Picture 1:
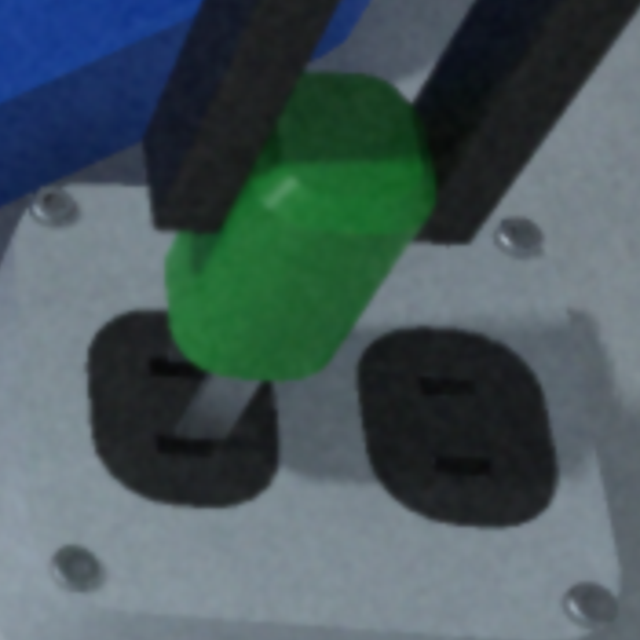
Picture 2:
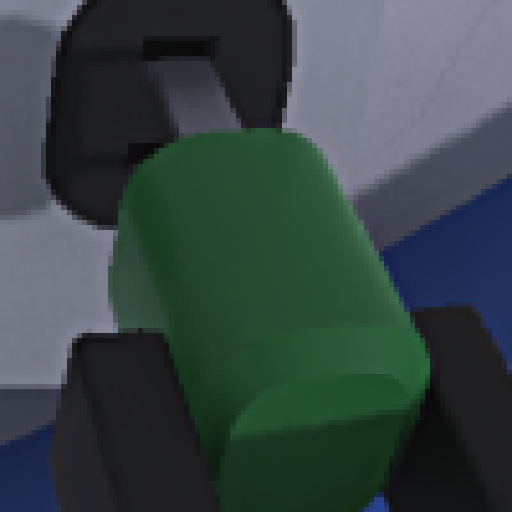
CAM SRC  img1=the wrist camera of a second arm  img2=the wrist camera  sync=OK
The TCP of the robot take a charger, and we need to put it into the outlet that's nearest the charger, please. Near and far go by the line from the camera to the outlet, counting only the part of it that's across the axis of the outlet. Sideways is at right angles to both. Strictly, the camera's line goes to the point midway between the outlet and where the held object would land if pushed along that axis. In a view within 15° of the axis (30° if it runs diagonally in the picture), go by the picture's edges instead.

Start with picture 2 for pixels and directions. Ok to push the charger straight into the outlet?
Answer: No. Swing the charger's rear end 3° nearer to the camera, pivoting on its tip. Shift the charger 1 mm to the right. Then guide it straight in.
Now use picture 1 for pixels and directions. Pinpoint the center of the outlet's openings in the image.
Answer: (182, 405)
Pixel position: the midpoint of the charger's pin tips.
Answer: (194, 397)
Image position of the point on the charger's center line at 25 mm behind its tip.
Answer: (262, 279)
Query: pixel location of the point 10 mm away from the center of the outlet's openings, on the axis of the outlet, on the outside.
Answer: (210, 365)
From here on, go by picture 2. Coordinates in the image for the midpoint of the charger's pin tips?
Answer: (167, 115)
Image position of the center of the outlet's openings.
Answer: (170, 104)
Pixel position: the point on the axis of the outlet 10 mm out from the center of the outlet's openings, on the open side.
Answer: (191, 155)
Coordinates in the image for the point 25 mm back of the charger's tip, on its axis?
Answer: (231, 267)
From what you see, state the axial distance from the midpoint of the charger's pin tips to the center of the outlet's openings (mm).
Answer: 2 mm
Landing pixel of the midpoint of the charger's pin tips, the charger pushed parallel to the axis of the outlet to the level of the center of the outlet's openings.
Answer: (163, 104)
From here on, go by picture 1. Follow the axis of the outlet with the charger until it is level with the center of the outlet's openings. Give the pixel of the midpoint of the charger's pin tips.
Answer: (188, 406)
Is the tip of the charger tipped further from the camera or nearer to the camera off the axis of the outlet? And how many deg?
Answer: nearer, 2°
